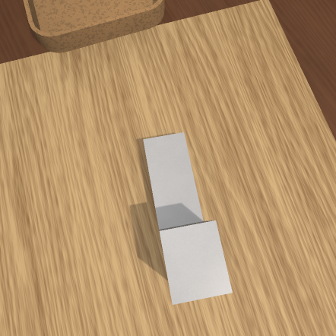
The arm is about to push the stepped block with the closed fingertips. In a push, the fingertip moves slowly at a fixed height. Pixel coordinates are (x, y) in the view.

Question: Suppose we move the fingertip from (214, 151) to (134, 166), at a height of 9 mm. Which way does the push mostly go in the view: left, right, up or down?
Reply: left

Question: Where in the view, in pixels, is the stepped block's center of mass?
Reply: (182, 226)

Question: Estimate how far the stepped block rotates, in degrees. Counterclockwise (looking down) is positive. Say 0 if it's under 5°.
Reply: 42
